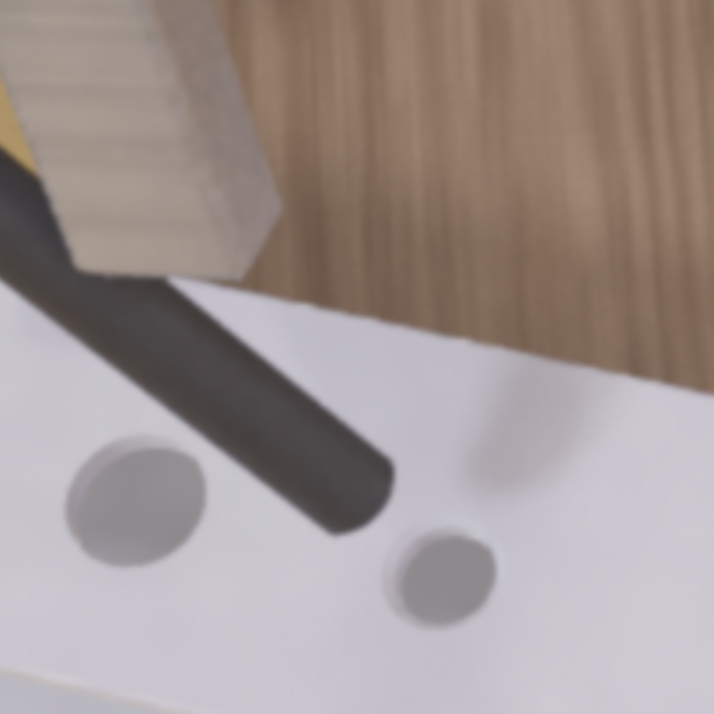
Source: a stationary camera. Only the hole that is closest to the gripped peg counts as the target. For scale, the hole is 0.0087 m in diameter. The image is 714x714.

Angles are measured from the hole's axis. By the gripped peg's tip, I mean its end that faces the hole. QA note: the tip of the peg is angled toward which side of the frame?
Right
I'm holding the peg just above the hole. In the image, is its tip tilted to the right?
Yes
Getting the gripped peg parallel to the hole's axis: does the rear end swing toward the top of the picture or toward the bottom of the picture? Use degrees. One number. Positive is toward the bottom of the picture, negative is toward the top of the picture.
15
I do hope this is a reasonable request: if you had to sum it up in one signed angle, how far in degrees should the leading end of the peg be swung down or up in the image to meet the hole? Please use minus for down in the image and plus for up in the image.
+15°
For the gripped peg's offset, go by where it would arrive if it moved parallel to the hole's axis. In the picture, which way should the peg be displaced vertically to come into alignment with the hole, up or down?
Down
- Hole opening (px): (442, 571)
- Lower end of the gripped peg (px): (365, 501)
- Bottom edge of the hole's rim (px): (438, 620)
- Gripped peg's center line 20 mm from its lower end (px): (187, 360)
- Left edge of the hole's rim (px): (391, 572)
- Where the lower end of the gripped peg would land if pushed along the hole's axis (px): (403, 548)
